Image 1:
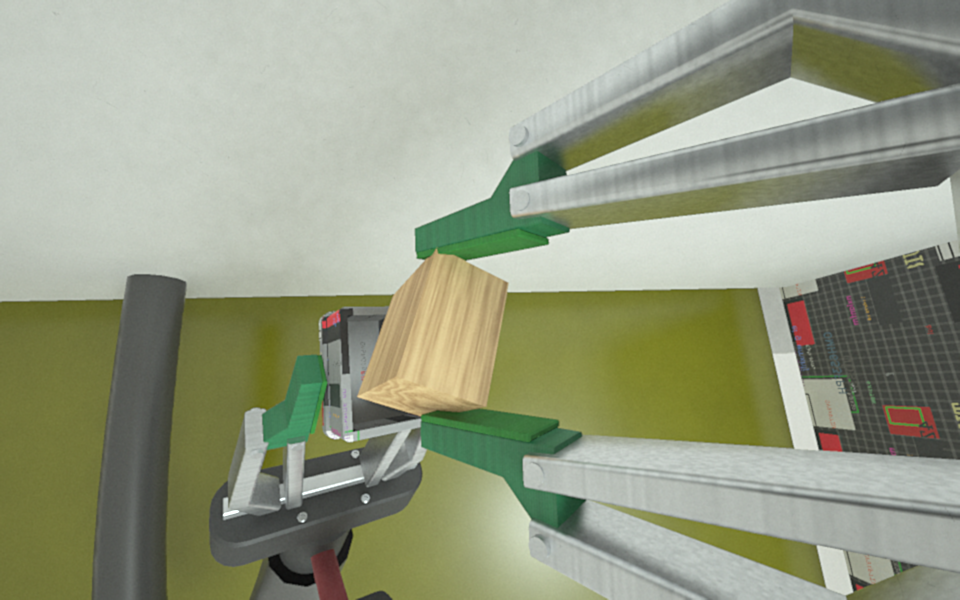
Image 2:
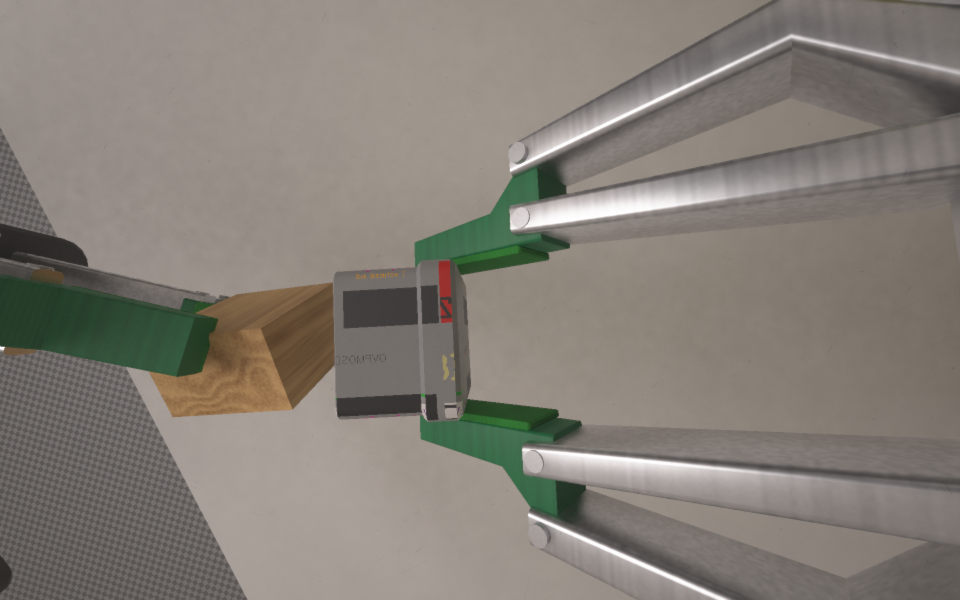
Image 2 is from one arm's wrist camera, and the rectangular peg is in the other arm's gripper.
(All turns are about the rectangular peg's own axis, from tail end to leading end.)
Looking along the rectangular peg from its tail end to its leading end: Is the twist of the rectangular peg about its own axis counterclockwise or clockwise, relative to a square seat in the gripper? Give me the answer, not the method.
Clockwise
